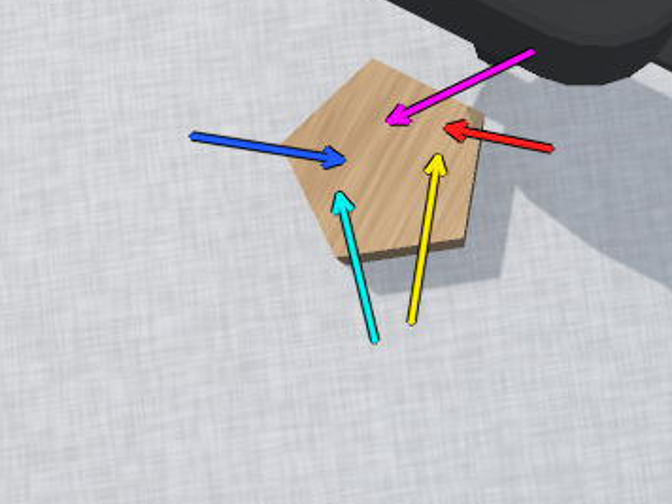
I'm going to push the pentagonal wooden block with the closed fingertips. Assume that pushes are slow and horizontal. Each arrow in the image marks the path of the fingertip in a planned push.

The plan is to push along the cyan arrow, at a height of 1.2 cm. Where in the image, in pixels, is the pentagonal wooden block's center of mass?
(390, 168)

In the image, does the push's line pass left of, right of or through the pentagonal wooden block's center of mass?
Left of it

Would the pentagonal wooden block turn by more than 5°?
Yes.
